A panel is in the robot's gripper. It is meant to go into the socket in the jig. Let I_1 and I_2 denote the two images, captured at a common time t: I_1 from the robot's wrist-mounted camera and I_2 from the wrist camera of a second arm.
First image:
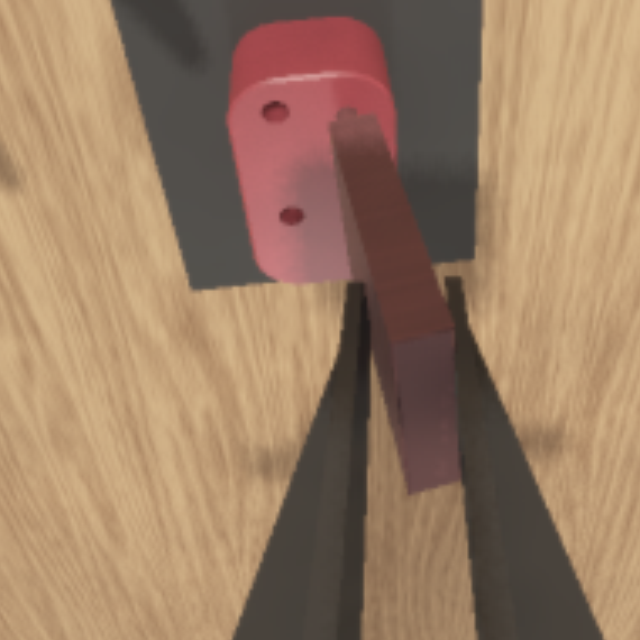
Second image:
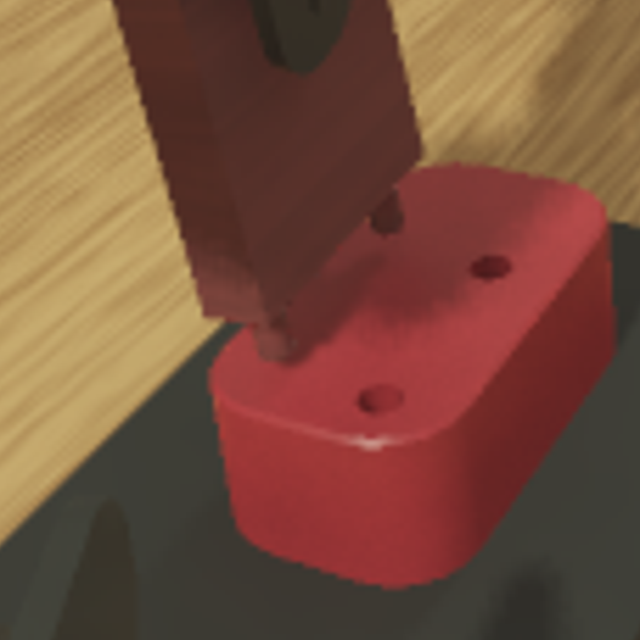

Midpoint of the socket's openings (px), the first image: (283, 167)
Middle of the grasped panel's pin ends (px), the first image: (353, 168)
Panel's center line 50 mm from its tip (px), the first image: (414, 368)
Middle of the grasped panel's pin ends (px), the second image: (336, 288)
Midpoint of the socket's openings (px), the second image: (438, 330)
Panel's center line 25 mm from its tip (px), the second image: (292, 118)
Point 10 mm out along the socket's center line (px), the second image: (431, 264)
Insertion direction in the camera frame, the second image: [0.09, 0.90, 0.42]
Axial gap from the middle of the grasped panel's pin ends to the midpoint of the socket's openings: 2.8 mm
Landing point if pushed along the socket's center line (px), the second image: (338, 306)
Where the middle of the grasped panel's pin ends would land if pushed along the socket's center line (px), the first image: (352, 160)

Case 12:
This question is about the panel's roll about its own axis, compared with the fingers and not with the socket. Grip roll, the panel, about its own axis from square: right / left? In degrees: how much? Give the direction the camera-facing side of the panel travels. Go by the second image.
0 degrees

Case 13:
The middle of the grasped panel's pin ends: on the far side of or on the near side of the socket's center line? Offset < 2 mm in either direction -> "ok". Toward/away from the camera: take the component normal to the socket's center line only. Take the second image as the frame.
Far side

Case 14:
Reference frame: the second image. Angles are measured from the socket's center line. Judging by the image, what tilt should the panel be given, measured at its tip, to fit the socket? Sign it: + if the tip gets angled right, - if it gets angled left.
-6°

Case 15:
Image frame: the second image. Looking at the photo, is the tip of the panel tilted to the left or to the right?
To the right.

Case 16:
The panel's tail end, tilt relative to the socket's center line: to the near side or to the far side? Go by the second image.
Far side

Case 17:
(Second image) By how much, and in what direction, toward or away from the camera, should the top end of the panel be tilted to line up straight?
4° toward the camera
